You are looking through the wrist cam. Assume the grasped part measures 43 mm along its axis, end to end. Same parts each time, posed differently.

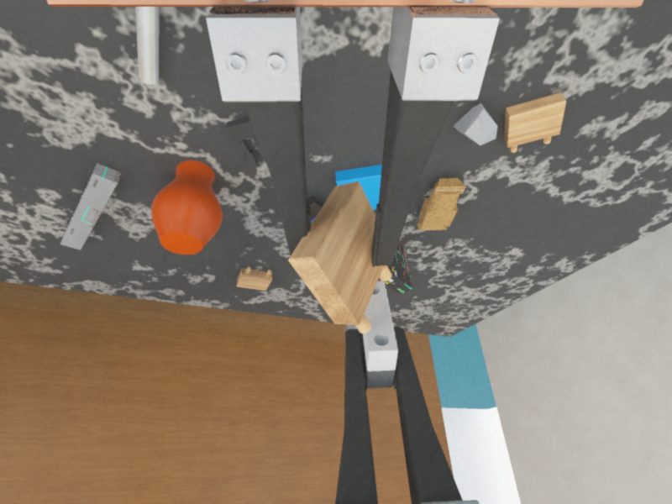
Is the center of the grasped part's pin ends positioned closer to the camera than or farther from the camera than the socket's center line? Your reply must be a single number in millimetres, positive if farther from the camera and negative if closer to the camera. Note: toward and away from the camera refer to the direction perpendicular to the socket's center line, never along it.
2.6
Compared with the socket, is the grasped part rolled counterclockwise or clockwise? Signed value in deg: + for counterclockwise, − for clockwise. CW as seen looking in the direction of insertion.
-26.7
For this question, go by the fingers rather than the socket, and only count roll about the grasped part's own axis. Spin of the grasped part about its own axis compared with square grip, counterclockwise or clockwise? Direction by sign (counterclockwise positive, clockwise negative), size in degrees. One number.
-27.6
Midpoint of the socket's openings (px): (377, 313)
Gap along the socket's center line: 3.5 mm

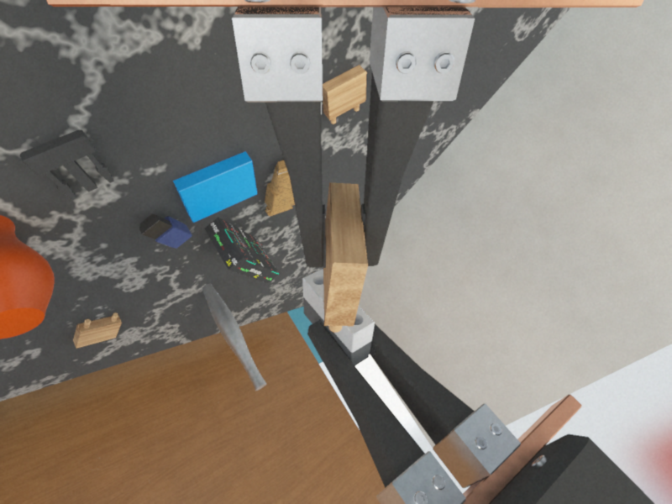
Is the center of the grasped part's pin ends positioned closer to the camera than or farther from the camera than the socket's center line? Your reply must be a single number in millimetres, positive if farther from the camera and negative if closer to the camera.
-2.2
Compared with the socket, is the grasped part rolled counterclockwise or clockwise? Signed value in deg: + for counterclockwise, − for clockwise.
-33.6
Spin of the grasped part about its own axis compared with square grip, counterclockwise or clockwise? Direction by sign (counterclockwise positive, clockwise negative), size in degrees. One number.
-0.3
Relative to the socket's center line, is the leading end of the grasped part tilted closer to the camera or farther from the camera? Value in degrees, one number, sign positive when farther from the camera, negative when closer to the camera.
4.8
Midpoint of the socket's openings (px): (336, 298)
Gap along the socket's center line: 1.8 mm

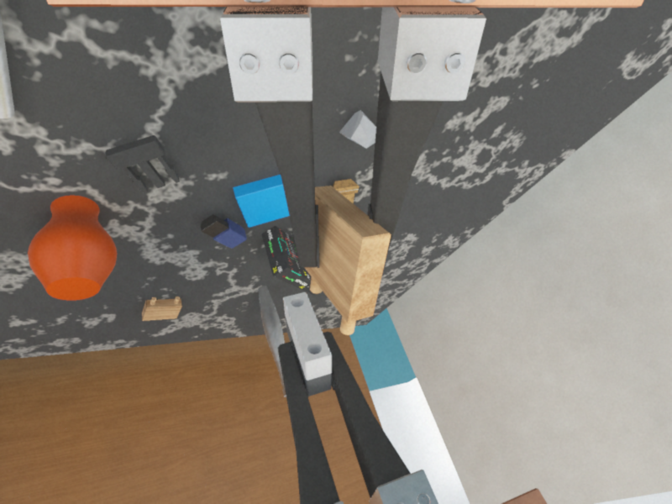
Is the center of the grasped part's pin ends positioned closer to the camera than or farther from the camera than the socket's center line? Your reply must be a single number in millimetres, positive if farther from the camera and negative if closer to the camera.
-3.0
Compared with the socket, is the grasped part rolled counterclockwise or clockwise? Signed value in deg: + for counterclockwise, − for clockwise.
8.7
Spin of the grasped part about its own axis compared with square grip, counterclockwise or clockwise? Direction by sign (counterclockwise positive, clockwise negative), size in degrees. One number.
26.1
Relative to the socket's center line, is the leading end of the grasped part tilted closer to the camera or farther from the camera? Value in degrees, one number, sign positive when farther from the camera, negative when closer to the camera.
-7.9
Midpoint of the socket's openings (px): (305, 324)
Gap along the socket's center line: 11.4 mm

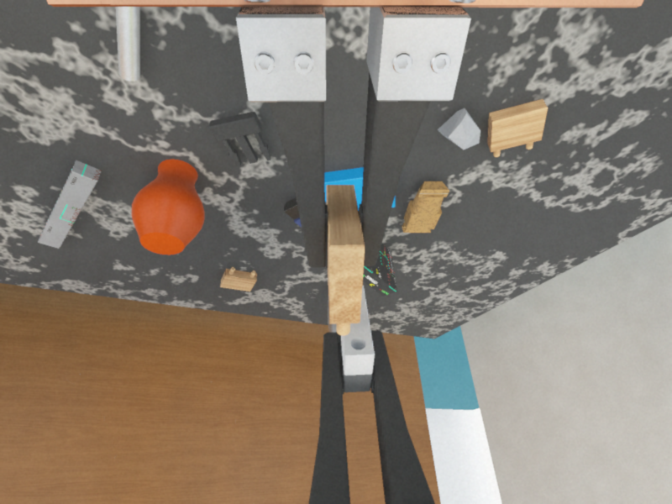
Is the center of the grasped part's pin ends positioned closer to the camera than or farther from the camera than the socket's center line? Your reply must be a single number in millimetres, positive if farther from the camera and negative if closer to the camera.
3.4
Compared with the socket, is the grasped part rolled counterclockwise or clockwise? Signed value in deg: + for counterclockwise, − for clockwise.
-0.9
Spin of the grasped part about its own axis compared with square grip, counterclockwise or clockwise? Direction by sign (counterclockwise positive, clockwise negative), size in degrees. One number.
0.0
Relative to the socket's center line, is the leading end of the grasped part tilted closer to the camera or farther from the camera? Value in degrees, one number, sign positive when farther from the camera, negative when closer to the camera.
-2.7
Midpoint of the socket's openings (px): (354, 316)
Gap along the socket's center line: 1.7 mm

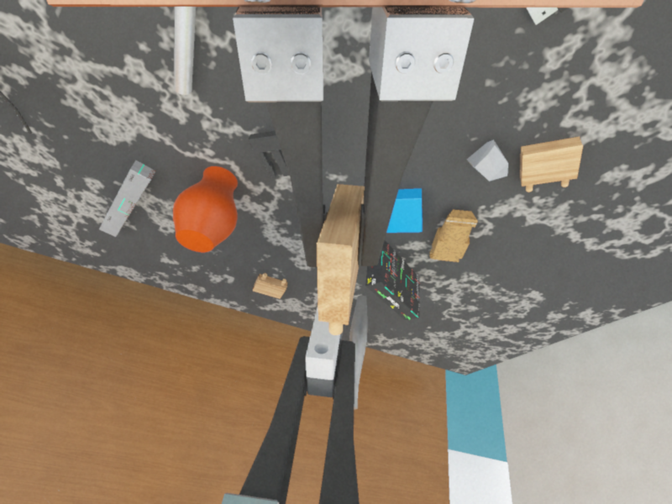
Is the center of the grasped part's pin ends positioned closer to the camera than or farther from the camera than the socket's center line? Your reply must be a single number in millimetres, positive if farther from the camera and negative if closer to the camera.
-0.3
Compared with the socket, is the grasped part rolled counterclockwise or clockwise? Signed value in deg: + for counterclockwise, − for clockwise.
-1.8
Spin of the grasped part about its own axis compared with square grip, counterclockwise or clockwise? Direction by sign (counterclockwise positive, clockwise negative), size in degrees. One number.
-11.5
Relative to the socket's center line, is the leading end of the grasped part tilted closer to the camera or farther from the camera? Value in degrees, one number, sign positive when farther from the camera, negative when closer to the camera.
0.0
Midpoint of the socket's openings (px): (326, 323)
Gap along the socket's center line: 10.1 mm

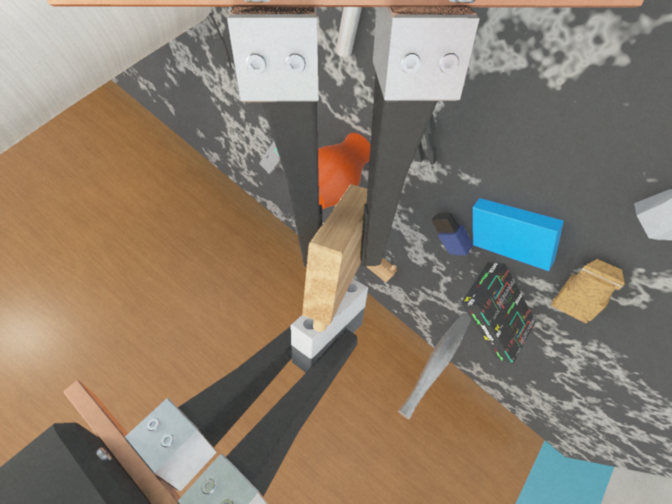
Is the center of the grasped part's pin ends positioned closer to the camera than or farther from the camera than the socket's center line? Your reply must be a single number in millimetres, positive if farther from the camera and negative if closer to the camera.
0.1
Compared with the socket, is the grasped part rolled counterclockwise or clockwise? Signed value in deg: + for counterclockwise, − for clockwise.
18.6
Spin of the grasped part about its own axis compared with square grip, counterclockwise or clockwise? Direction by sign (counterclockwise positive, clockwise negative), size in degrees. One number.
-22.5
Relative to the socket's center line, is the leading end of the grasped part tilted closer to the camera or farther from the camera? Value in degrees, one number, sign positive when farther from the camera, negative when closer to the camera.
0.3
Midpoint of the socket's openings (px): (331, 304)
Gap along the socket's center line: 0.4 mm

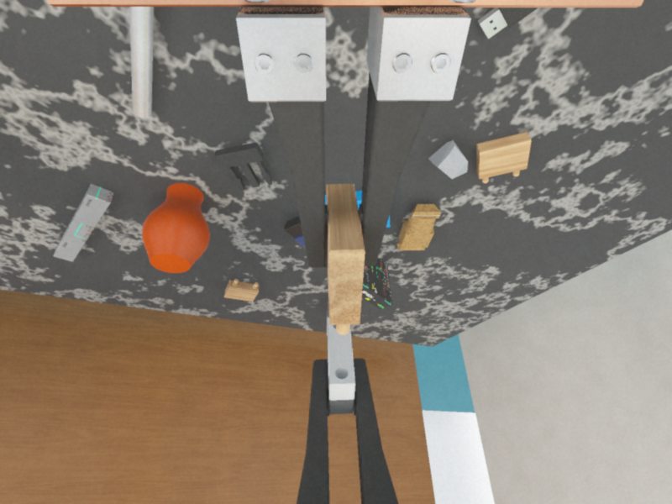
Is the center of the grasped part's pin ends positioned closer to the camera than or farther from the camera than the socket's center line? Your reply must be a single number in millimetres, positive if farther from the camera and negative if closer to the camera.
0.0
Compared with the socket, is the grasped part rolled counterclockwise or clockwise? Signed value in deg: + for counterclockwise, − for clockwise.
0.0
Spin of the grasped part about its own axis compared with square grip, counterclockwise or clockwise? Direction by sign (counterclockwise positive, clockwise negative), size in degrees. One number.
0.0
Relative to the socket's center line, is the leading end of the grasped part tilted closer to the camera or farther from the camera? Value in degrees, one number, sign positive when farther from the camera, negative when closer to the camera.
0.0
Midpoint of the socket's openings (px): (340, 347)
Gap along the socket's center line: 27.8 mm

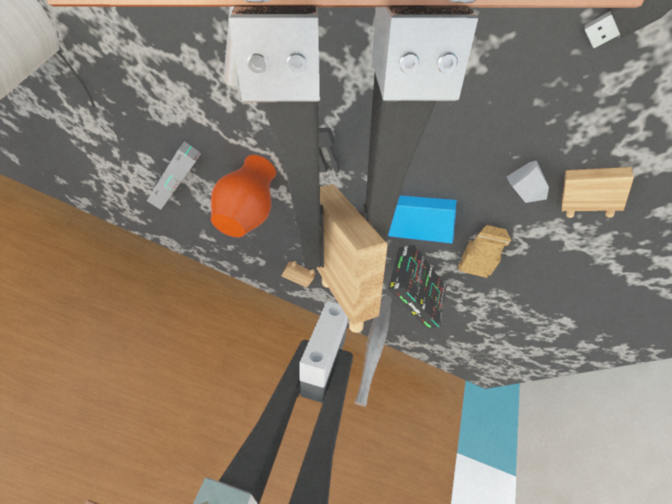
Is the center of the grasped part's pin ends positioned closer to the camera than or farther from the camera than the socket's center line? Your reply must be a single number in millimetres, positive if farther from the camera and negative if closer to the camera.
-0.1
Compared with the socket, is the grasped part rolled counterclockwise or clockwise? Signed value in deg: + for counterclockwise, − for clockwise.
41.1
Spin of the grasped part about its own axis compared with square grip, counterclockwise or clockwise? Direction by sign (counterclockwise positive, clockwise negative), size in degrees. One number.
22.2
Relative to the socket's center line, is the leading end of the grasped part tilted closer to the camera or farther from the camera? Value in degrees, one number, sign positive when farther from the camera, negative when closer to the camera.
0.9
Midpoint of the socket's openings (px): (326, 332)
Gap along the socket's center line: 17.7 mm
